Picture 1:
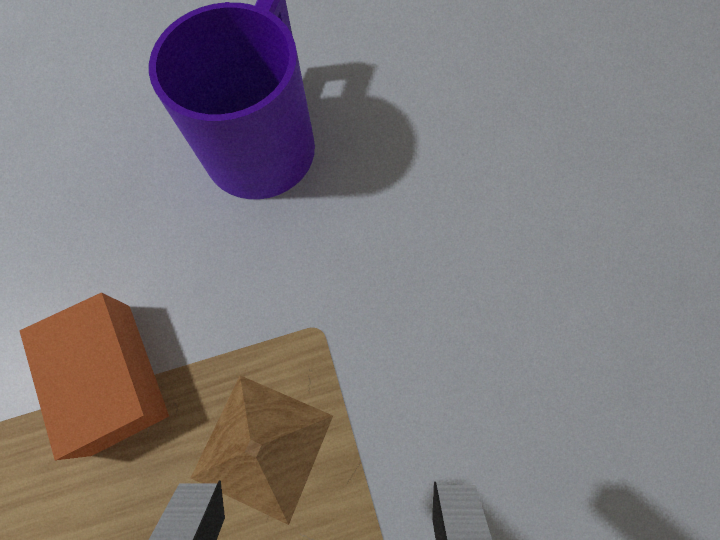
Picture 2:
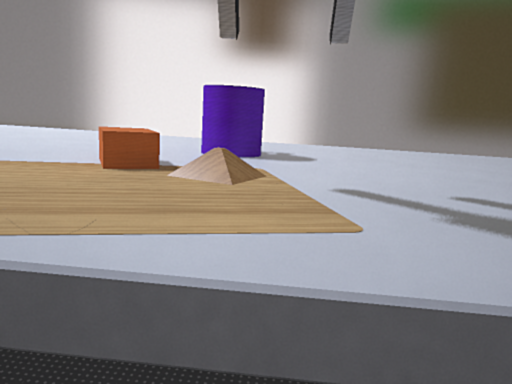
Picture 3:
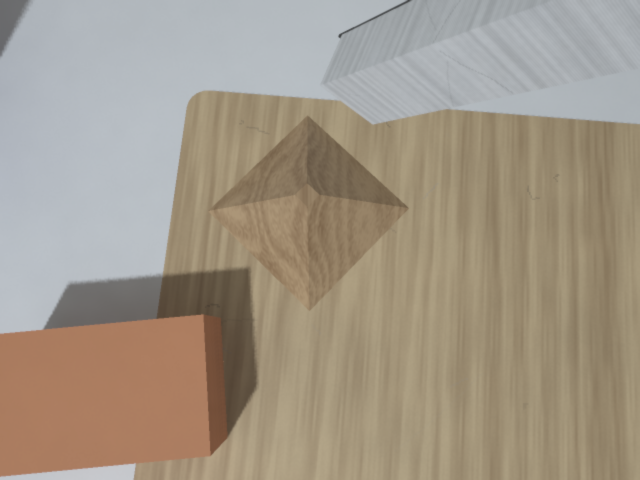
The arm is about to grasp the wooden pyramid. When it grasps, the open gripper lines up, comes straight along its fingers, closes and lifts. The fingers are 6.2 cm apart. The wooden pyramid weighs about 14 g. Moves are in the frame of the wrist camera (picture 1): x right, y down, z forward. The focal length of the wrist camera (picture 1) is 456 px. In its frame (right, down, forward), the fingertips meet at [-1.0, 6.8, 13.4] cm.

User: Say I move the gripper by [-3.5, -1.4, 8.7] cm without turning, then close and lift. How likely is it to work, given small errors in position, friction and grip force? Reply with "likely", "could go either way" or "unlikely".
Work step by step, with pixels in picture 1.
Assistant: Open fingertips: [205, 381] and [332, 381]
Their height above the table: 2.3 cm
Way in: clear.
Between the pads: nothing. They close 1.1 cm to the side of it.
Answer: unlikely
